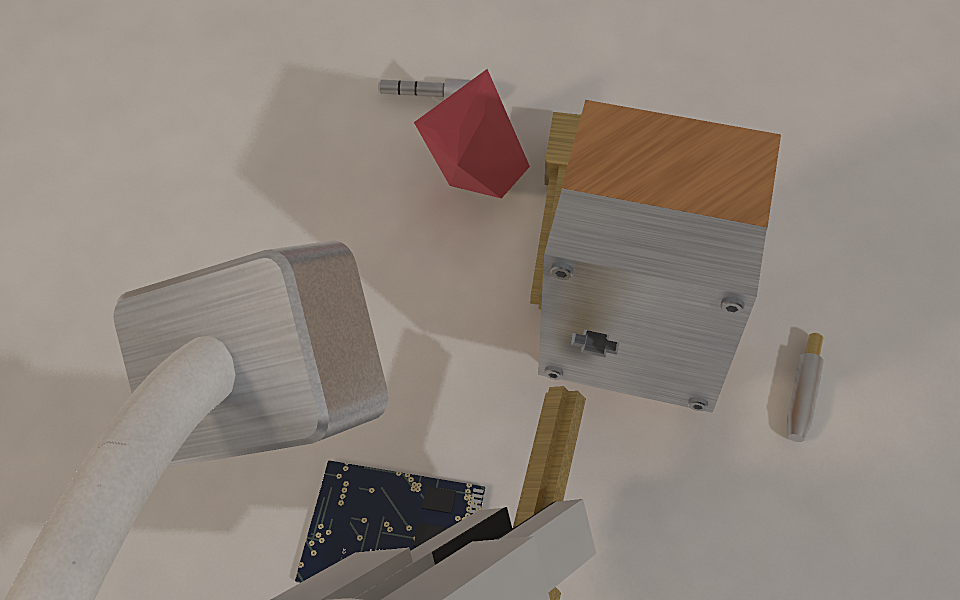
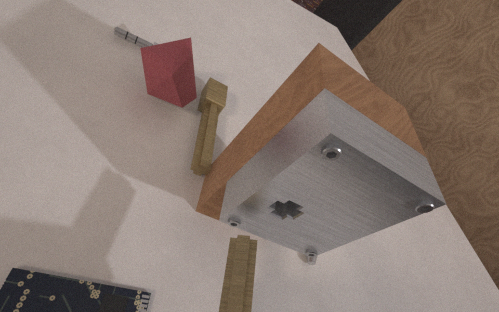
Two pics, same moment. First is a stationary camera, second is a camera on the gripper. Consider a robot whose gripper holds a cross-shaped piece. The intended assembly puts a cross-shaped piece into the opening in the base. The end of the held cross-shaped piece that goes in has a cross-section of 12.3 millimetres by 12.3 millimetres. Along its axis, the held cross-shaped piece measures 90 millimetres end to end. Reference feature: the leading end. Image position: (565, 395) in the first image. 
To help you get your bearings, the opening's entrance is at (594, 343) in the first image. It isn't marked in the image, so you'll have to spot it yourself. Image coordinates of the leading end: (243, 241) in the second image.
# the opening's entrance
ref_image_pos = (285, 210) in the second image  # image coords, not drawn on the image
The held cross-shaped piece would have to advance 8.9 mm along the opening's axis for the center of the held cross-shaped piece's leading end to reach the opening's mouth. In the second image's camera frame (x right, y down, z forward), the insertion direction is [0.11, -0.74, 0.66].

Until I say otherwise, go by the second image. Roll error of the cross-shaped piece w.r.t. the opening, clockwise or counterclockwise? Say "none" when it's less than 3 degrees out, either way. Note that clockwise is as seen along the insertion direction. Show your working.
Across its leading end, its midline runs from (230, 239) to (257, 242)
Matched to the opening, that would run from (232, 237) to (255, 245)
So it's rolled about 32° counterclockwise
Final answer: counterclockwise
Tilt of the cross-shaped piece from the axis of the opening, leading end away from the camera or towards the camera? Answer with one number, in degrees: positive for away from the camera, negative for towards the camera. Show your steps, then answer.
Leading end at (243, 241)
20 mm back along its center line: (238, 287)
If it were straight, that would be at (238, 287)
The difference has a component of 0.0 px away from the camera
At about 0.75 px/mm, that's 0.0 / 0.75 = 0.0 mm
Its rear end leans asin(0.0 / 20) = 0° that way
Final answer: 0
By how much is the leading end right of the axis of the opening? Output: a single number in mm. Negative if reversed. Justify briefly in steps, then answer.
Leading end at (243, 241), opening at (285, 210)
Gap along the axis ≈ 8.9 mm
Pushed straight in, it lands at (246, 223)
Its miss has a component of 38.2 px left
Scale that way ≈ 2.19 px/mm
Offset = 38.2 / 2.19 = 17.4 mm
Final answer: -17.4
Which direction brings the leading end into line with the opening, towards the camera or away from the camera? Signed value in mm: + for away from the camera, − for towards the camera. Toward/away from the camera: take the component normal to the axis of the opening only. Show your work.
The second image: leading end at (243, 241), opening at (285, 210)
The first image: leading end at (565, 395), opening at (594, 343)
Let g be the gap along the axis, d the offset away from the second image's camera, and s the offset to the right in the second image
s ≈ -17.5 mm
In the second image it looks 14.8 mm out along the axis: 0.86 g + 0.51 d + 0.04 s = 14.8
In the first image it looks -5.5 mm across the axis (right is positive): 0.57 d + 0.82 s = -5.5
Solving: g = 8.8 mm, d = 15.5 mm
Final answer: -15.5
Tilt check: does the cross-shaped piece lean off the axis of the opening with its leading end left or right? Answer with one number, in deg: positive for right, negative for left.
0
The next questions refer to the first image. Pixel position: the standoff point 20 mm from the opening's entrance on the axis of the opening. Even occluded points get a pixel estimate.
(582, 399)
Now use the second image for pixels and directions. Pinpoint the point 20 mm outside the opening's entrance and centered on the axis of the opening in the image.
(284, 255)
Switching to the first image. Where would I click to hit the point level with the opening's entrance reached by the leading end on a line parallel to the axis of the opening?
(571, 372)
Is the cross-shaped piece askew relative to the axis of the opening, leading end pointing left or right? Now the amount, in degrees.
0 degrees
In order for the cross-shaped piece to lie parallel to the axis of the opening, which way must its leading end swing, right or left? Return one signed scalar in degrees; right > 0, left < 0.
0
